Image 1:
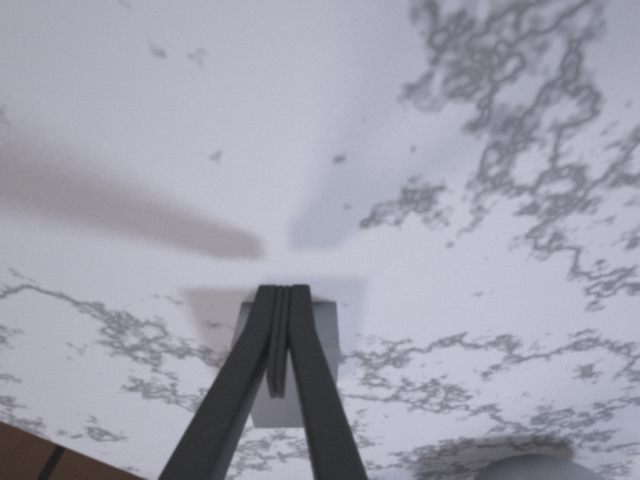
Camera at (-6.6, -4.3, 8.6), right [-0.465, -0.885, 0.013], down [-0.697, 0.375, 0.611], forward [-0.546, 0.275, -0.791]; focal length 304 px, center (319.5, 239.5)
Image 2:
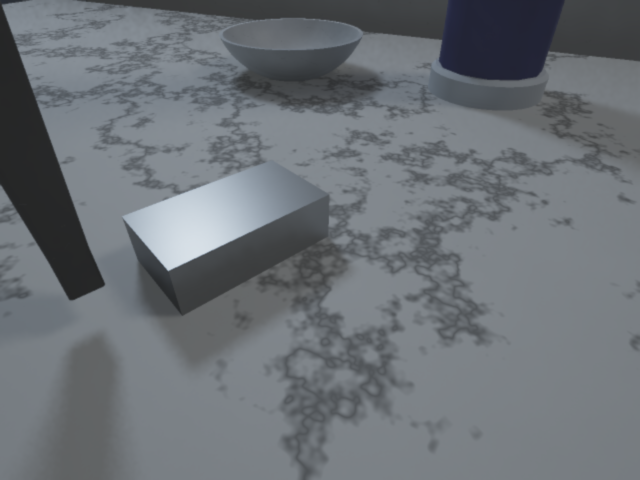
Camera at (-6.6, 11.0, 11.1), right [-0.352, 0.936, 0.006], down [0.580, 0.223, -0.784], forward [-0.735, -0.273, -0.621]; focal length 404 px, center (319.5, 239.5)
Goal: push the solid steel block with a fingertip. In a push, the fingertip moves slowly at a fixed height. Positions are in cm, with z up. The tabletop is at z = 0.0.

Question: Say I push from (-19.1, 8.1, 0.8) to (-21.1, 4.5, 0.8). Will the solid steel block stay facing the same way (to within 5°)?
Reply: No.
